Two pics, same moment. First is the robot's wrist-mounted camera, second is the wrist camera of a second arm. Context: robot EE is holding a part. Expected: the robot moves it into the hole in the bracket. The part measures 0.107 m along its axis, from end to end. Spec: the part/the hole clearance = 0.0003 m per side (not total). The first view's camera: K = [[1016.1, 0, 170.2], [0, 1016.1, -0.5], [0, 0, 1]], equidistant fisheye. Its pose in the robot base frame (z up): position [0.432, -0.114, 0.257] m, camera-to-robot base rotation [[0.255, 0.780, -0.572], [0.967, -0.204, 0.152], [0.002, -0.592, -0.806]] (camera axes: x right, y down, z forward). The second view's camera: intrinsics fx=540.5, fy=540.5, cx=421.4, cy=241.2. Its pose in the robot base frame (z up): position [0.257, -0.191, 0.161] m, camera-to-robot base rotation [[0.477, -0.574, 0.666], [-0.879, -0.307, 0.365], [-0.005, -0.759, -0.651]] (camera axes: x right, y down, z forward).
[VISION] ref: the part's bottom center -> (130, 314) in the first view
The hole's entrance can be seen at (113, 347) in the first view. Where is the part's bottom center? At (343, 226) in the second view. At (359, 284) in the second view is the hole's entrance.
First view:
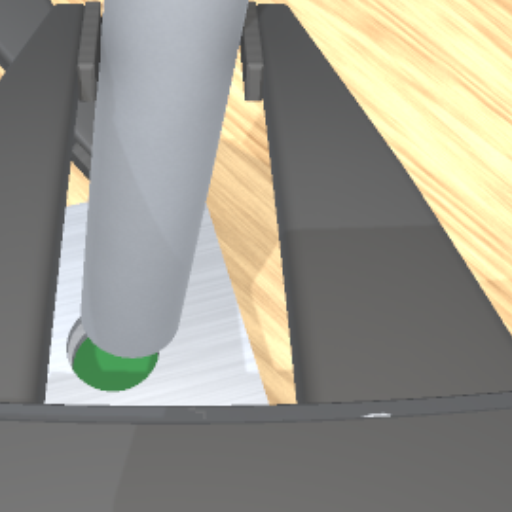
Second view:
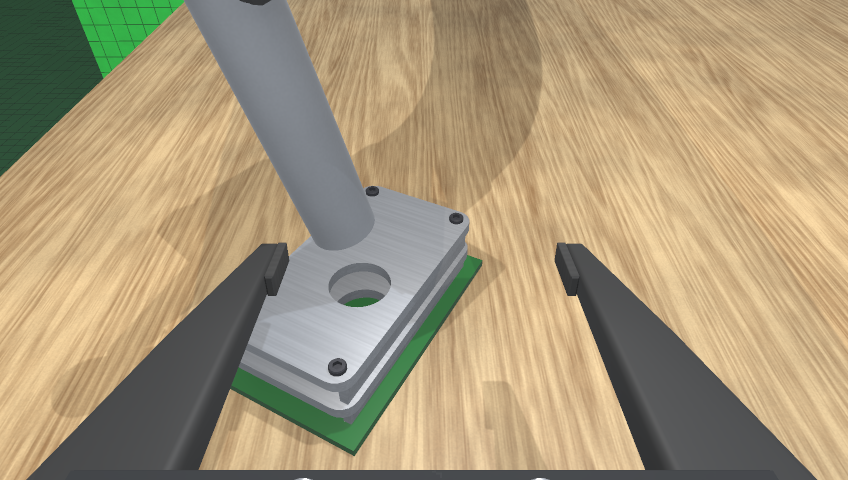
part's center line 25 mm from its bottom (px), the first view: (139, 248)
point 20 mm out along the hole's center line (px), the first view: (108, 320)
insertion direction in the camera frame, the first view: [0.00, 0.59, 0.81]
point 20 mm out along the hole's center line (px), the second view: (354, 239)
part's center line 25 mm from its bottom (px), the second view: (315, 166)
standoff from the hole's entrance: 23.2 mm
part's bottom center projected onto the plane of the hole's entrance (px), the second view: (350, 277)
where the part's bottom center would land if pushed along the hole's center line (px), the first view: (133, 346)
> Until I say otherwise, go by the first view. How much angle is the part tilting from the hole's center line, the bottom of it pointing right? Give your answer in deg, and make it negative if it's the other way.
-8
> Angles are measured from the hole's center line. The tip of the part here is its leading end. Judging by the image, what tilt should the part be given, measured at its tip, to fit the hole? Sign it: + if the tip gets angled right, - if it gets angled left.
8°
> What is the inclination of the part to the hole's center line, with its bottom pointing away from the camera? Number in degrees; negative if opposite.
-12
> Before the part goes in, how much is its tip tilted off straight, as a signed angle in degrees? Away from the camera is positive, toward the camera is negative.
-12°
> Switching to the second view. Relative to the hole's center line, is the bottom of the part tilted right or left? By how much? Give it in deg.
14° right
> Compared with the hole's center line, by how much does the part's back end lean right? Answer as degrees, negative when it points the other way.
-14
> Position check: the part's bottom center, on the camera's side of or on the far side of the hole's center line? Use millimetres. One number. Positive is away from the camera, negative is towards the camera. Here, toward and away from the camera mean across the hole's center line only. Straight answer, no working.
3.7
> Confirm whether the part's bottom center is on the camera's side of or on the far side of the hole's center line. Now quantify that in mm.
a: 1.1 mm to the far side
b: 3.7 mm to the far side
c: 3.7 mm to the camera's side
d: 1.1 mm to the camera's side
b
